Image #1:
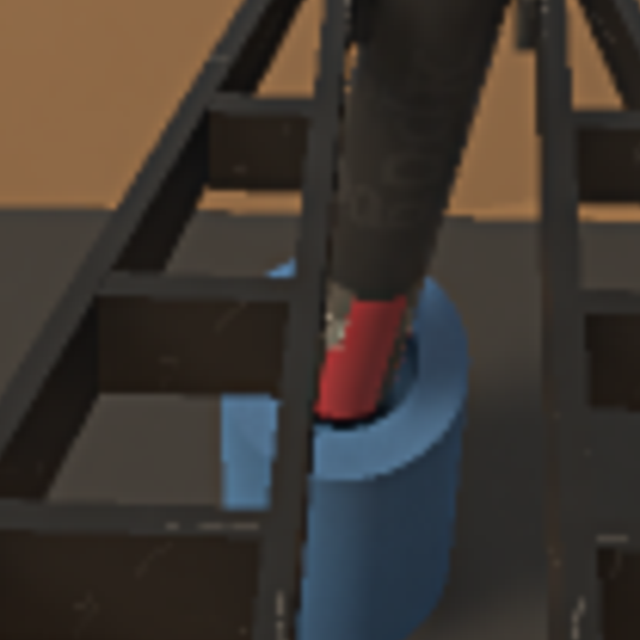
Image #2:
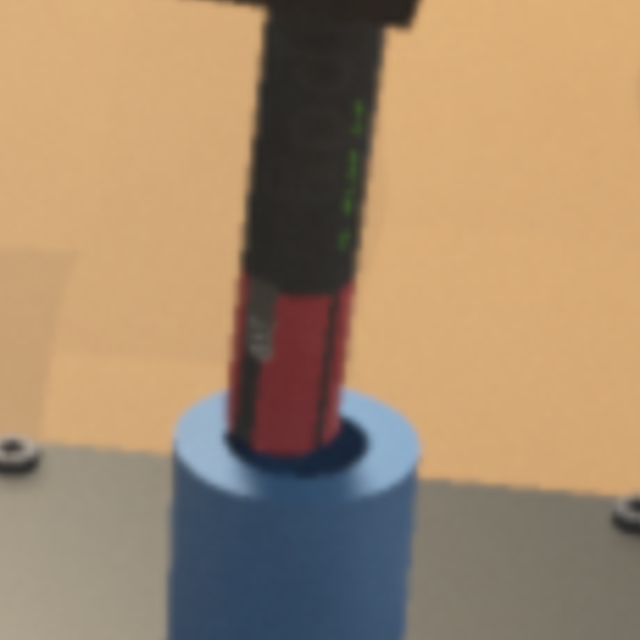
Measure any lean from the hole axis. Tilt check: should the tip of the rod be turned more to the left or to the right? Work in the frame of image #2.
right

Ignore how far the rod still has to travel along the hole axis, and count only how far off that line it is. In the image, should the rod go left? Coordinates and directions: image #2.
No

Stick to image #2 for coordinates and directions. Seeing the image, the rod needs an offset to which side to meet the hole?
The right

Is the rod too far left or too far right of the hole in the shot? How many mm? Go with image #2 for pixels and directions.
Left, 1.6 mm

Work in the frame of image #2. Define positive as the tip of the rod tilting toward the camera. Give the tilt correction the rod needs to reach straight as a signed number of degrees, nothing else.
8.2

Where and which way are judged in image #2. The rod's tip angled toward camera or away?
away
